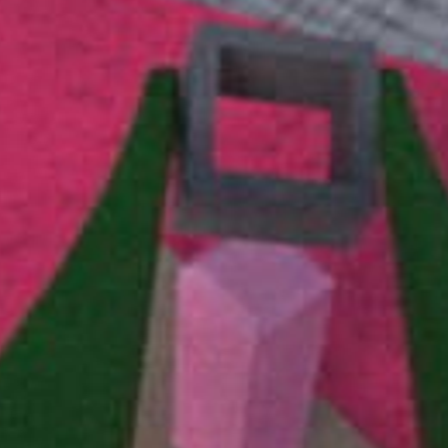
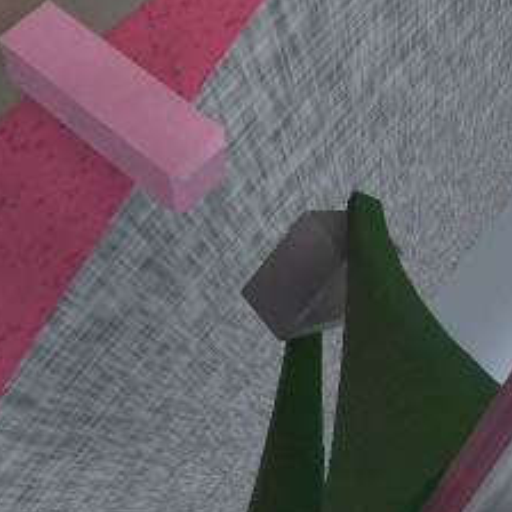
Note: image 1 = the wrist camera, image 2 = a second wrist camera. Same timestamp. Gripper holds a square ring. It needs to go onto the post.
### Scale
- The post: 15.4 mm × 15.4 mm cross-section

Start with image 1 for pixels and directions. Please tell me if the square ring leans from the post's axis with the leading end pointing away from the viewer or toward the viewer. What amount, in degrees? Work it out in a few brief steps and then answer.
Leading end at (263, 160)
10 mm back along its center line: (281, 123)
If it were straight, that would be at (269, 110)
The difference has a component of 10.4 px toward the viewer
At about 6.71 px/mm, that's 10.4 / 6.71 = 1.5 mm
Its tail end leans asin(1.5 / 10) = 9° that way, so its leading end points away from the viewer
So: away, 9 degrees

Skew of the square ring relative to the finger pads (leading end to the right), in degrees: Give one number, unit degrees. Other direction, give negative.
-12

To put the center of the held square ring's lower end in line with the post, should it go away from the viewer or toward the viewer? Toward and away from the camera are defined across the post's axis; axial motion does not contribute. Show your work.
Image 1: leading end at (263, 160), post at (258, 268)
Image 2: leading end at (303, 249), post at (206, 177)
Let g be the gap along the axis, d the offset away from image 1's camera, and s the offset to the right in image 1
s ≈ -0.8 mm
In image 1 it looks 13.2 mm out along the axis: 0.53 g + 0.84 d = 13.2
In image 2 it looks 23.6 mm out along the axis: 0.92 g + 0.38 d + 0.13 s = 23.6
Solving: g = 26.1 mm, d = -0.7 mm
So: away

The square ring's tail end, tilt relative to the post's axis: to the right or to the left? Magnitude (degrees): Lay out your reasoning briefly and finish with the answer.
Leading end at (263, 160)
10 mm back along its center line: (281, 123)
If it were straight, that would be at (269, 110)
The difference has a component of 13.1 px to the right
At about 8.53 px/mm, that's 13.1 / 8.53 = 1.5 mm
Its tail end leans asin(1.5 / 10) = 9° that way, so its leading end points to the left
So: right, 9 degrees
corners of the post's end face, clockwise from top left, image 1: (199, 264), (260, 220), (316, 272), (255, 318)
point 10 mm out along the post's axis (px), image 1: (262, 228)
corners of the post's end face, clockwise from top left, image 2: (185, 180), (224, 145), (225, 175), (188, 209)
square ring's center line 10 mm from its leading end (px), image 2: (334, 286)
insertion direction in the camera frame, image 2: [-0.77, -0.59, 0.25]
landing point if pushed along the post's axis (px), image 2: (205, 174)
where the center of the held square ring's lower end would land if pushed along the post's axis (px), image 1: (251, 273)

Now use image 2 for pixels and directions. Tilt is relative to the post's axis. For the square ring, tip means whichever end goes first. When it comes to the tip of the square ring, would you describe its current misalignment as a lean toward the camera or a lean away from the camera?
Away

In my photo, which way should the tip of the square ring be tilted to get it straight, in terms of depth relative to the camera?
Toward the camera
